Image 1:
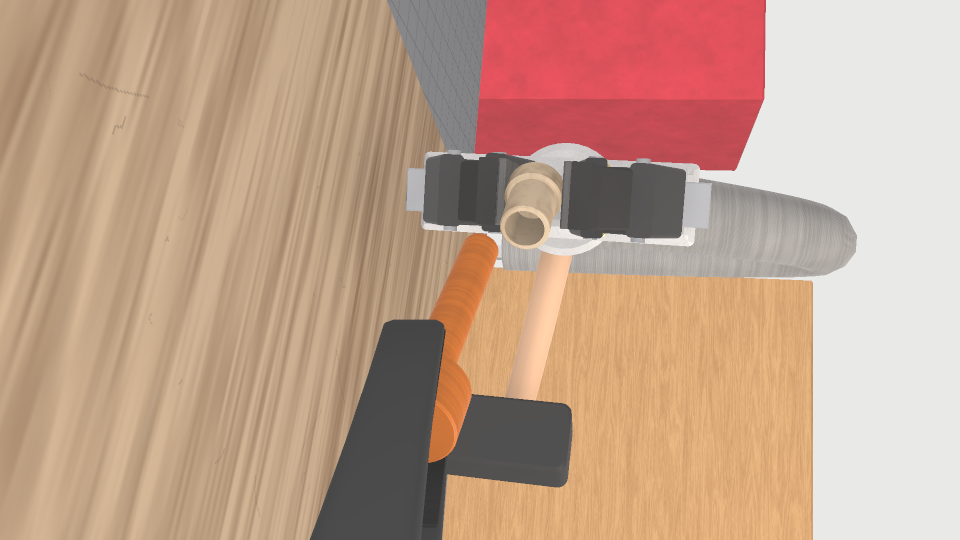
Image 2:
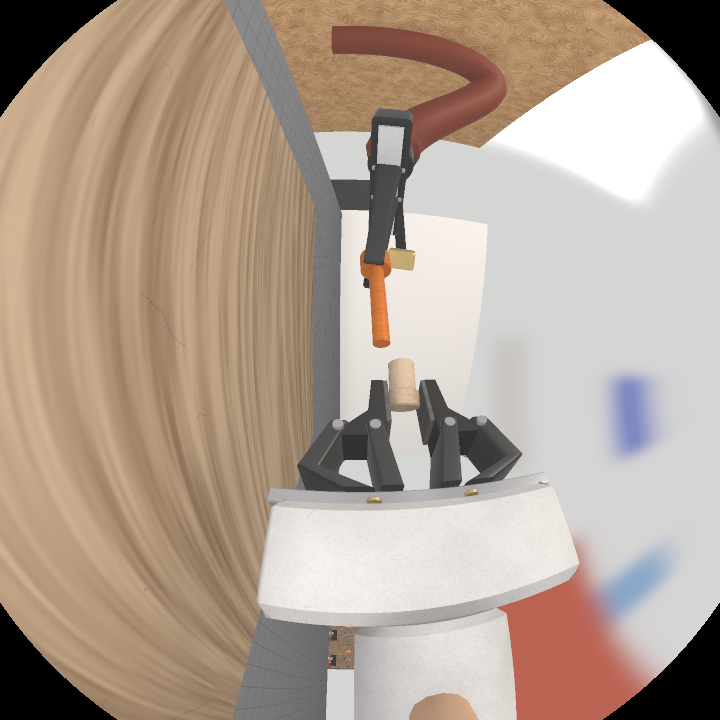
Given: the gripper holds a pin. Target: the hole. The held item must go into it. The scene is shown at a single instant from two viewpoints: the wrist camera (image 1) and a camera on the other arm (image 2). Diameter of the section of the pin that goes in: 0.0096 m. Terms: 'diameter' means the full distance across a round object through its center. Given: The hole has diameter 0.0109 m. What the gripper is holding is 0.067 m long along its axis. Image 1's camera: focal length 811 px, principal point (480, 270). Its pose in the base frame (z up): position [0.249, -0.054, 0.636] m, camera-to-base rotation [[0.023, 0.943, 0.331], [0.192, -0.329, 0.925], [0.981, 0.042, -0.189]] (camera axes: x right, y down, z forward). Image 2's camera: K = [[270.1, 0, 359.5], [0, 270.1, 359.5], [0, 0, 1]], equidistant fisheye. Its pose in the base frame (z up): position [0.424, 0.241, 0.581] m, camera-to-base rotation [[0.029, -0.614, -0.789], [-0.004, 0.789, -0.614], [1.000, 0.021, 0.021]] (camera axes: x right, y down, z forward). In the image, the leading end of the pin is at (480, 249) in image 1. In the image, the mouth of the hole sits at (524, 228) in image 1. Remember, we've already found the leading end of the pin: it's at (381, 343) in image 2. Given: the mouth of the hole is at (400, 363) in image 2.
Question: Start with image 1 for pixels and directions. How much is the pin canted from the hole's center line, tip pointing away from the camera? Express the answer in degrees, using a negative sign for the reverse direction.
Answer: 0
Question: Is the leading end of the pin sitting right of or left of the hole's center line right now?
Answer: left
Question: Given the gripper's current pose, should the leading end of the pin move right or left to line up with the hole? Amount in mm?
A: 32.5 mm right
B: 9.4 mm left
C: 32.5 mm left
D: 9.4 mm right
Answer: D
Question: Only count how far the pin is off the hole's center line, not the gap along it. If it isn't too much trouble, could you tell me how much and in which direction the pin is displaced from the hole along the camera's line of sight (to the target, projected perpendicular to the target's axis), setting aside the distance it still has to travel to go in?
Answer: 3.3 mm away from the camera
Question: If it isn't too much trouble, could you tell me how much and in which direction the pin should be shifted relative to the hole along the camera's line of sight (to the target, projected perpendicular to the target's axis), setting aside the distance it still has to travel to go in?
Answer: 3.3 mm toward the camera
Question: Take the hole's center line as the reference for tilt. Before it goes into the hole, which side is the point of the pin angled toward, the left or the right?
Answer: It's angled toward the right.
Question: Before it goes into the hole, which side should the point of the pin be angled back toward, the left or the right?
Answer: It should be angled back toward the left.
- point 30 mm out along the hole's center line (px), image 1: (506, 291)
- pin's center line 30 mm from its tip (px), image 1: (452, 316)
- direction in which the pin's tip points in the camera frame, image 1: [0.22, -0.54, 0.81]
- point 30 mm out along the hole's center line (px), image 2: (397, 315)
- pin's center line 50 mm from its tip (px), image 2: (376, 275)
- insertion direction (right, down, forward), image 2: [0.00, 0.92, -0.40]
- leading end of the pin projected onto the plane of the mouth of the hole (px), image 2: (382, 363)
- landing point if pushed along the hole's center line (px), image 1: (488, 227)
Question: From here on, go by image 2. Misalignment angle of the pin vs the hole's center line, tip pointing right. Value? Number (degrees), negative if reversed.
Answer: 1
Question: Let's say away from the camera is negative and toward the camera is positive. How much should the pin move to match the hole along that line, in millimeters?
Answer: -1.6 mm
